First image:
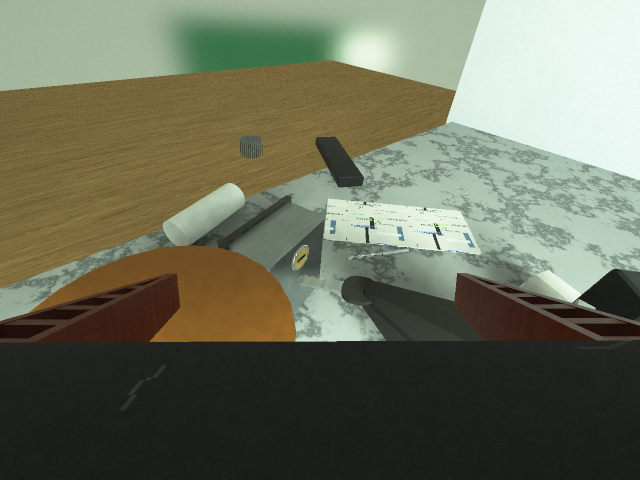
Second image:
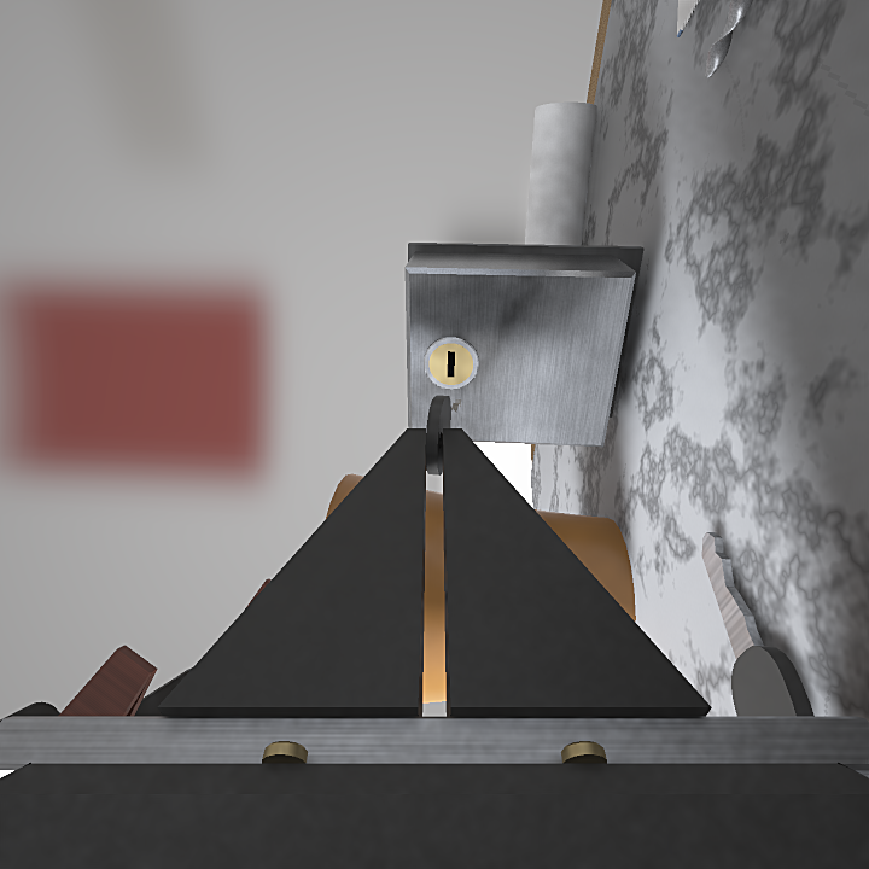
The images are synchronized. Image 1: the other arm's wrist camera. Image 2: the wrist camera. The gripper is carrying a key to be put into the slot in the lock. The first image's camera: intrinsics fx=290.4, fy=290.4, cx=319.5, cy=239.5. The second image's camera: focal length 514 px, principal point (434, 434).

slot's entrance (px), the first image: (301, 258)
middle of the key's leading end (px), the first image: (299, 278)
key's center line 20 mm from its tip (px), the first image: (331, 284)
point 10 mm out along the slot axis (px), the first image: (314, 264)
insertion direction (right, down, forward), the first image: [-0.84, -0.38, 0.38]
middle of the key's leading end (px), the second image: (459, 409)
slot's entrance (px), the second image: (451, 364)
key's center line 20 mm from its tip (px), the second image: (449, 421)
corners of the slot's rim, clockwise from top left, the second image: (447, 351), (455, 351), (454, 377), (447, 377)
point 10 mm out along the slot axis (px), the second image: (449, 376)
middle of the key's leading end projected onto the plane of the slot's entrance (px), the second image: (460, 400)
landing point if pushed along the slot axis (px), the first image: (289, 273)
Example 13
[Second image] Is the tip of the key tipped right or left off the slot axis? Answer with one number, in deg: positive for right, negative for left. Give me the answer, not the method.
8
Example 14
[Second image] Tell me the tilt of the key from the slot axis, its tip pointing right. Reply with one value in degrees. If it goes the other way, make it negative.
8
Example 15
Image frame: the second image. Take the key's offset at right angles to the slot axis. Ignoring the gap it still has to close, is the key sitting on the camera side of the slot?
No
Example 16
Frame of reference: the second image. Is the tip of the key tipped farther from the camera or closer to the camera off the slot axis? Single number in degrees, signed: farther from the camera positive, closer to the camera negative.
14
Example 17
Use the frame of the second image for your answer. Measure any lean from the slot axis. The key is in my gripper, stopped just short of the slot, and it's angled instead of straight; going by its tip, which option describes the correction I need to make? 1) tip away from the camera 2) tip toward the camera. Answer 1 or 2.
2
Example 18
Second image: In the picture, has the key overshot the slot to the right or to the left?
It has overshot to the right.
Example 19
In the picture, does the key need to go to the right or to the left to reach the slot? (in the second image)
It needs to go to the left.
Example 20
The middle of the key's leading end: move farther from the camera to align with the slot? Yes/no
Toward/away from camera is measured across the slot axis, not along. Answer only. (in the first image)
yes
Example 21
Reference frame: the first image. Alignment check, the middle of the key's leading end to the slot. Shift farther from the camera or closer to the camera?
farther
